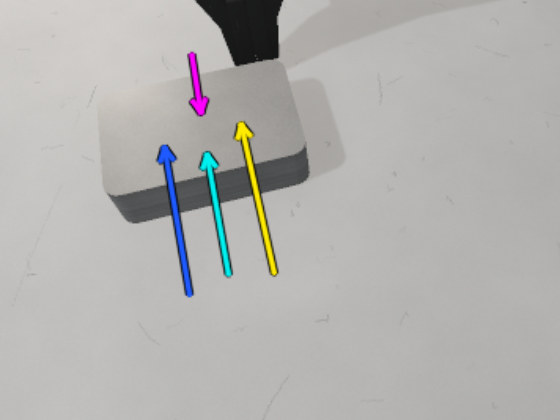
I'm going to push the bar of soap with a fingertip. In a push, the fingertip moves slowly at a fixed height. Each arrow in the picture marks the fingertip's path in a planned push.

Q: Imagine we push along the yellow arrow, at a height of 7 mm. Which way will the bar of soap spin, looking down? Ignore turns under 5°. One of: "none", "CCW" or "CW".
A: CCW
